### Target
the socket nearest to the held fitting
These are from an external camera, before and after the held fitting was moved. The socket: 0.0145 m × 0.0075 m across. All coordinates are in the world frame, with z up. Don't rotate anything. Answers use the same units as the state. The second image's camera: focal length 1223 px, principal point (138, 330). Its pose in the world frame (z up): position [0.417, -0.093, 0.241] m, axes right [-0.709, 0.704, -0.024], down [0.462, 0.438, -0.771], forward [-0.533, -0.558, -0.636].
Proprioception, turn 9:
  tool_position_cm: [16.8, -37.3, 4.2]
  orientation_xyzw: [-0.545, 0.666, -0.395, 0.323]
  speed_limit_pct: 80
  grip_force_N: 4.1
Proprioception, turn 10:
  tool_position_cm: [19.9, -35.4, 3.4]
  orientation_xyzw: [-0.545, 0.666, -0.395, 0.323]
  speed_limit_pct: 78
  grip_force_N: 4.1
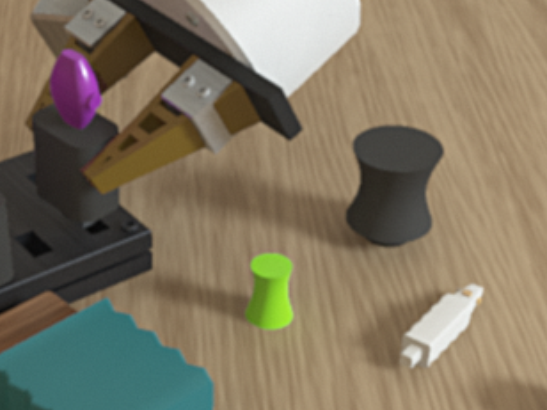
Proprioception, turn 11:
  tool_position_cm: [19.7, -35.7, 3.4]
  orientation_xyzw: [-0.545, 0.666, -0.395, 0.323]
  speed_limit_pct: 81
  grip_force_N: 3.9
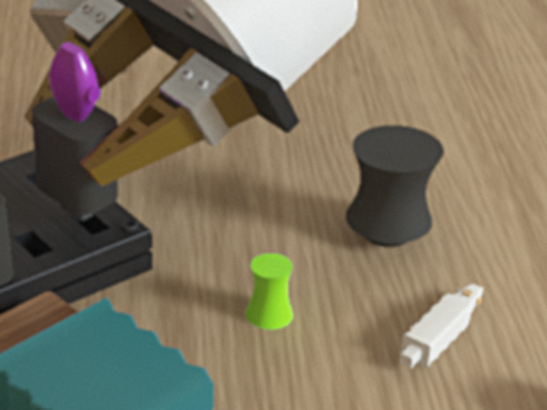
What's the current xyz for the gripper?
[19.7, -35.7, 3.4]
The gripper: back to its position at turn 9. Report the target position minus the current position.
[-2.9, -1.6, 0.8]
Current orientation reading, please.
[-0.545, 0.666, -0.395, 0.323]
